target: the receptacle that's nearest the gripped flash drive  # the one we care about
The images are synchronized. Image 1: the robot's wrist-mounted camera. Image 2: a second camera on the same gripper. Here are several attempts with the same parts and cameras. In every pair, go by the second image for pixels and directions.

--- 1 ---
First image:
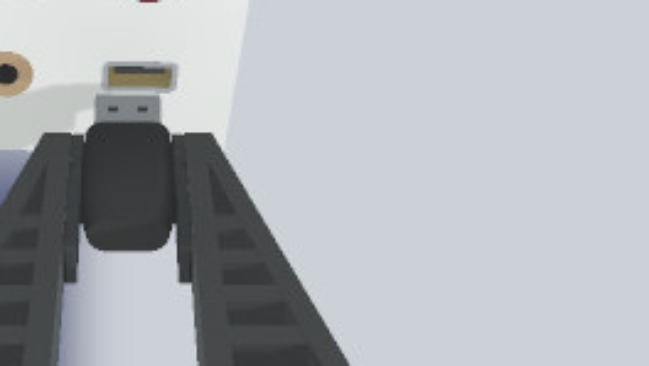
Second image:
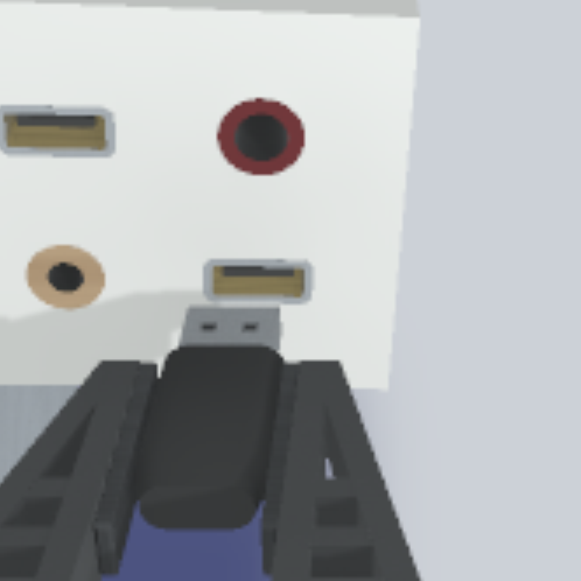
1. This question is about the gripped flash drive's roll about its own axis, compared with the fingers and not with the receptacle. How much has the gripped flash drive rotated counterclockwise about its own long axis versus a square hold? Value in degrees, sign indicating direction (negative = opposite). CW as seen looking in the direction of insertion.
0
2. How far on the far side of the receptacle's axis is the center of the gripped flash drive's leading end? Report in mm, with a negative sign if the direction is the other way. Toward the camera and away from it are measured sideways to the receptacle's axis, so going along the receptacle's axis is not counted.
-0.1
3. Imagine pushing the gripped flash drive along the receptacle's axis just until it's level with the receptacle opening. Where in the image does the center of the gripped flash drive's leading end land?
[235, 280]

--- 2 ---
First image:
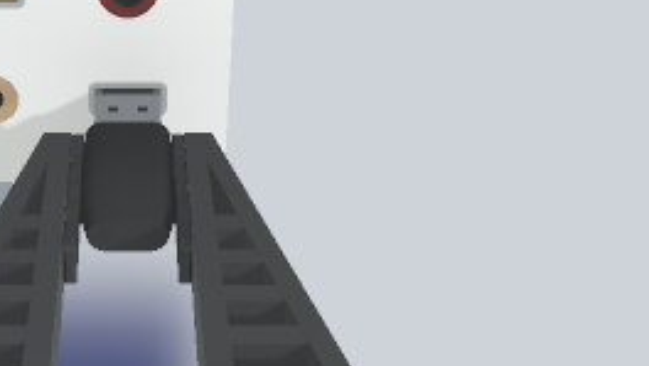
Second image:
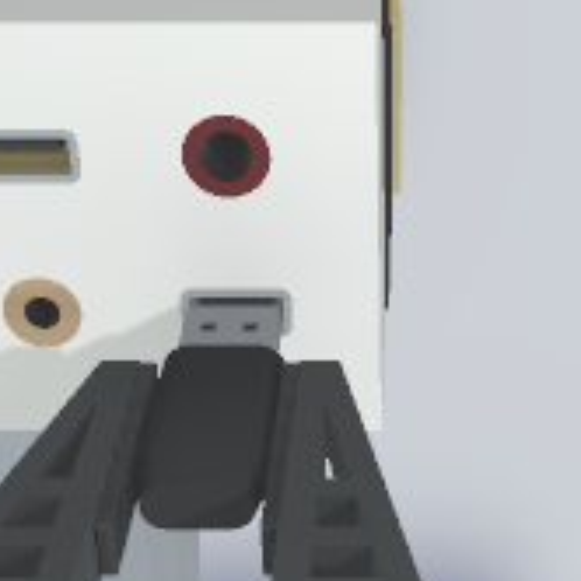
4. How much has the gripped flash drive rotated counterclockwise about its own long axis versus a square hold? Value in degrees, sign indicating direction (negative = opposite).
0
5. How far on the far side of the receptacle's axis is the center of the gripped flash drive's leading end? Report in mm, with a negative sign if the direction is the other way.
0.0
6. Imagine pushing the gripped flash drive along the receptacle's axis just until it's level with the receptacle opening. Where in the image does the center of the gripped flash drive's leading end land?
[236, 312]

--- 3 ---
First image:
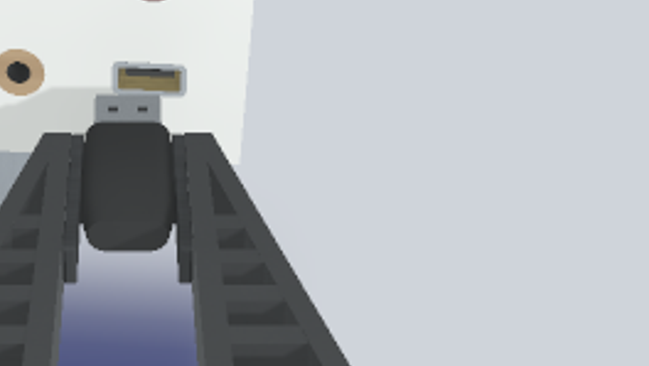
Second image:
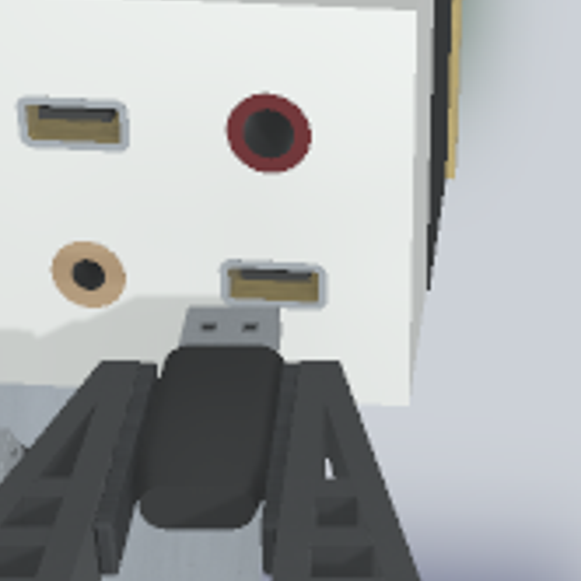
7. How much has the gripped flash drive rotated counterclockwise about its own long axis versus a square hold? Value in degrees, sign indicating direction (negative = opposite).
0
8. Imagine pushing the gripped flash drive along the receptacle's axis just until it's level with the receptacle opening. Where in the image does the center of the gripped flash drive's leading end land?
[249, 280]
